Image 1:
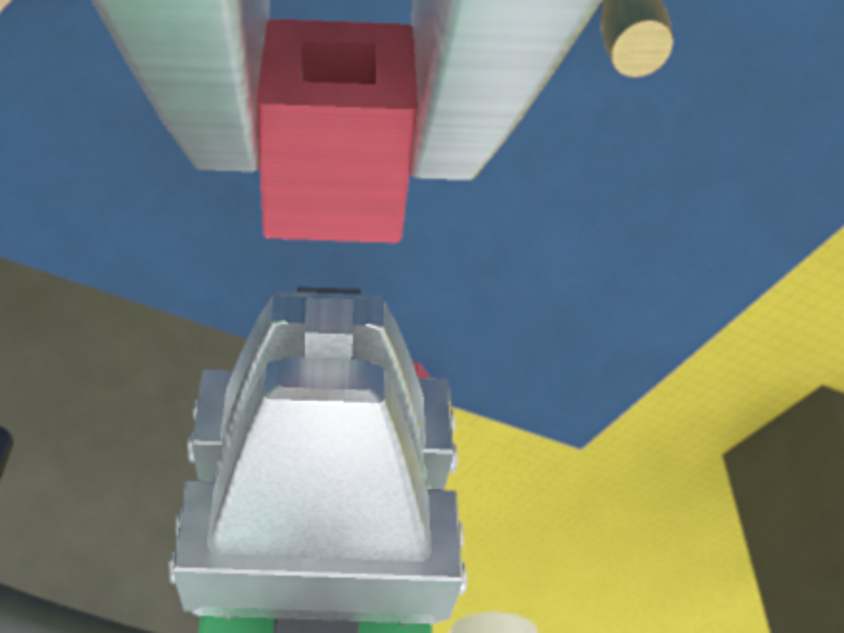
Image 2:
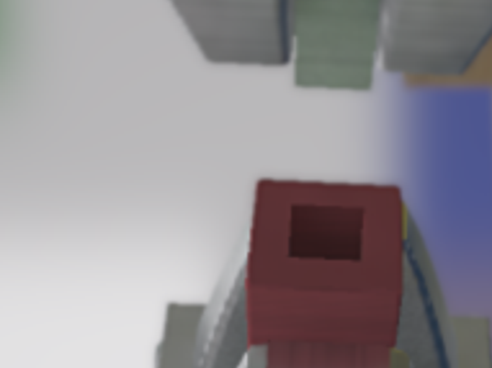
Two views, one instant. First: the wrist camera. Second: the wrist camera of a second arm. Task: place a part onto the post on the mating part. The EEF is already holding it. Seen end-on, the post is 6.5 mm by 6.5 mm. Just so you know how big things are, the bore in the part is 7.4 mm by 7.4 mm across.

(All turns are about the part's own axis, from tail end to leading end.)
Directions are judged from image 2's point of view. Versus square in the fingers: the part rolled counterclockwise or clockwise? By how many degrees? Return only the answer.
0.0 degrees
